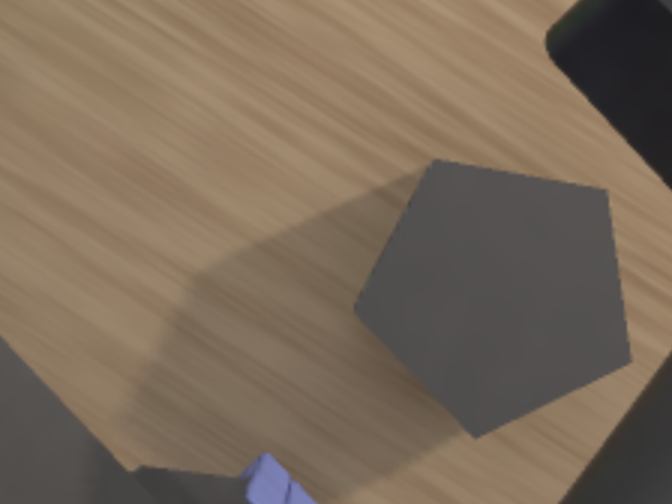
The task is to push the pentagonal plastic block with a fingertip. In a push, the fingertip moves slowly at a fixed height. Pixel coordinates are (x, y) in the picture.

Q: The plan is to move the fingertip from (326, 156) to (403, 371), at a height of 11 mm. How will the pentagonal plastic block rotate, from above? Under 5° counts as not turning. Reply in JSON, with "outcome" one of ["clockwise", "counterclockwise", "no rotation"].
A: {"outcome": "counterclockwise"}
